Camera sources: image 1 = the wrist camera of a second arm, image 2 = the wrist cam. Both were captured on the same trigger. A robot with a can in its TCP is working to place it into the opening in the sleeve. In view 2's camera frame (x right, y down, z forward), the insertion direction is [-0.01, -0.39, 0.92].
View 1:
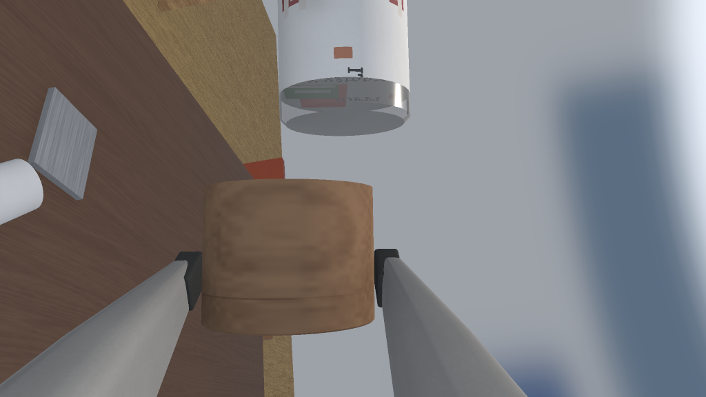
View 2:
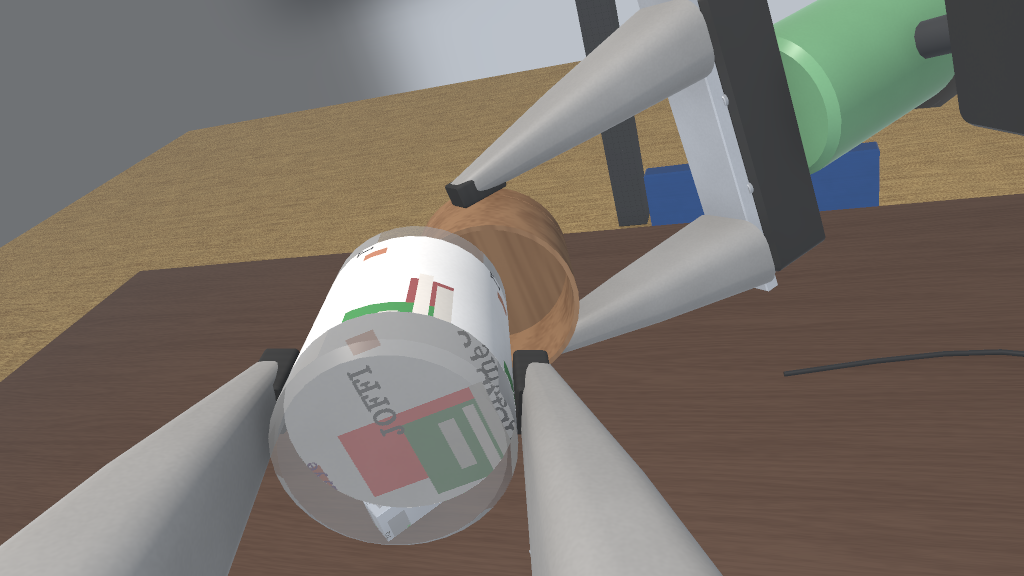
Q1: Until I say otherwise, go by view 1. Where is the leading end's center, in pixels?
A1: (345, 124)
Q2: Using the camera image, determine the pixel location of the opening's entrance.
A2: (289, 189)
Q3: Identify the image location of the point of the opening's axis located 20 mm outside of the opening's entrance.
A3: (289, 127)
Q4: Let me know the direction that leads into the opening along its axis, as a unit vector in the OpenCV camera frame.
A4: [0.01, 1.00, -0.09]
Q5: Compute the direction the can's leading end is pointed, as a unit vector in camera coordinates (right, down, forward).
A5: [0.02, 1.00, -0.07]
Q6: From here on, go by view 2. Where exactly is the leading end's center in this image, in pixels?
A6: (420, 305)
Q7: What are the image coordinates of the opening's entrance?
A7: (491, 308)
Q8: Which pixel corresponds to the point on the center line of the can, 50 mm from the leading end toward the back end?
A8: (401, 411)
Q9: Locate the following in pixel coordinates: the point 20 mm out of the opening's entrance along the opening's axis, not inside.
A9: (490, 339)
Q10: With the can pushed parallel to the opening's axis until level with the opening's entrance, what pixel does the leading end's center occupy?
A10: (428, 271)
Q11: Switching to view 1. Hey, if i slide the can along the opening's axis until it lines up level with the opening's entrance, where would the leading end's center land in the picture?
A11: (345, 192)
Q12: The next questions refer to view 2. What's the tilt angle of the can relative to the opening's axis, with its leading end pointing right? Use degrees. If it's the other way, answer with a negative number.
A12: -1
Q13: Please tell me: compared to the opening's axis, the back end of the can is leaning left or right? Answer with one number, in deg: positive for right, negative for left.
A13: 1
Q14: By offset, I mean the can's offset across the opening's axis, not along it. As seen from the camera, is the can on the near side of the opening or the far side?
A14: near
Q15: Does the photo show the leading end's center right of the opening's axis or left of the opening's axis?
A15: Left
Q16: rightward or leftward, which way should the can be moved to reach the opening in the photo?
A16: rightward
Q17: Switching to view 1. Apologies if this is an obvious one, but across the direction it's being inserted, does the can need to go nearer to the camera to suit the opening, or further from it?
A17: nearer
